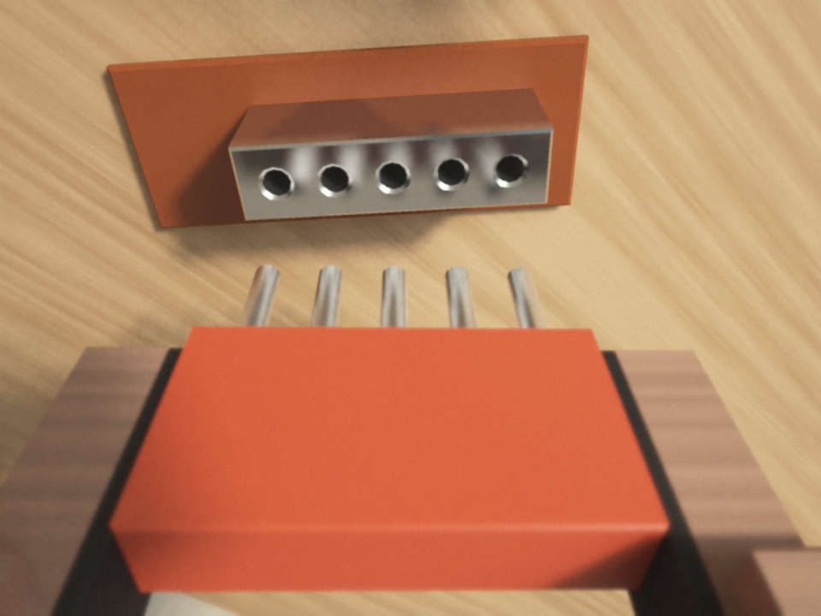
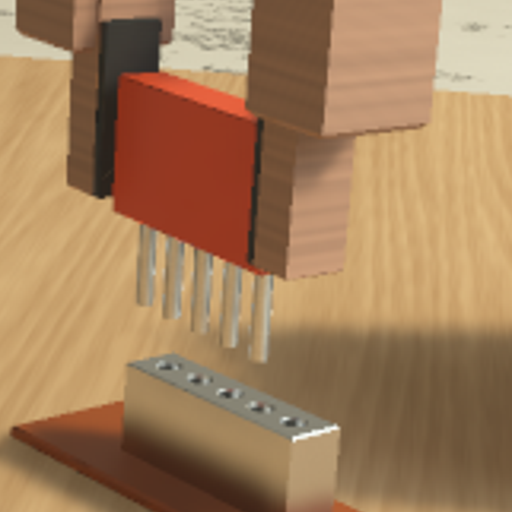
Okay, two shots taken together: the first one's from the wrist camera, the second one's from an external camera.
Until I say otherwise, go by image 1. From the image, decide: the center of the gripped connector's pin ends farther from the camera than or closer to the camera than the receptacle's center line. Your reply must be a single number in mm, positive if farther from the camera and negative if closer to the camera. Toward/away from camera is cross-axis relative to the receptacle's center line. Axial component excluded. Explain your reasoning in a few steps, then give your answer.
Image 1: leading end at (394, 276), receptacle at (392, 177)
Image 2: leading end at (198, 330), receptacle at (229, 392)
Let g be the gap along the axis, d the offset away from image 1's camera, and s the offset to the right in image 1
s ≈ 0.3 mm
In image 1 it looks 12.3 mm out along the axis: 0.43 g + 0.9 d = 12.3
In image 2 it looks 10.1 mm out along the axis: 0.94 g - 0.21 d - 0.27 s = 10.1
Solving: g = 12.5 mm, d = 7.7 mm
Answer: 7.7
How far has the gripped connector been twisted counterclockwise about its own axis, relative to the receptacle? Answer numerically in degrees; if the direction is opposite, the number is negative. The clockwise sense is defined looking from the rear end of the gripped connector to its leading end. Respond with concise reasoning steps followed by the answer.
Across its leading end, its midline runs from (256, 274) to (530, 277)
Matched to the receptacle, that would run from (258, 283) to (531, 268)
So it's rolled about 4° clockwise
Answer: -4
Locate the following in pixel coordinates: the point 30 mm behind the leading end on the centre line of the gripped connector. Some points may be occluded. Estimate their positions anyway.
(392, 464)
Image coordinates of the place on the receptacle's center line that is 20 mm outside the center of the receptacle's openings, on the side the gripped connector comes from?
(391, 256)
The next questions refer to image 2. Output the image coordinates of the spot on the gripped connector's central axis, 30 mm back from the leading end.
(210, 155)
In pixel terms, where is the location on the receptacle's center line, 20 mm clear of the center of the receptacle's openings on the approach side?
(237, 281)
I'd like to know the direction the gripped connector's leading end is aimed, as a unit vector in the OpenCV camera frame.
[-0.06, 0.94, 0.34]
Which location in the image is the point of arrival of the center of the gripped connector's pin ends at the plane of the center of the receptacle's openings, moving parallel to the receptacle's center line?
(194, 400)
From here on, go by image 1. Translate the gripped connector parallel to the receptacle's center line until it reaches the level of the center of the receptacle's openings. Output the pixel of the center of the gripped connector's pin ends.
(394, 227)
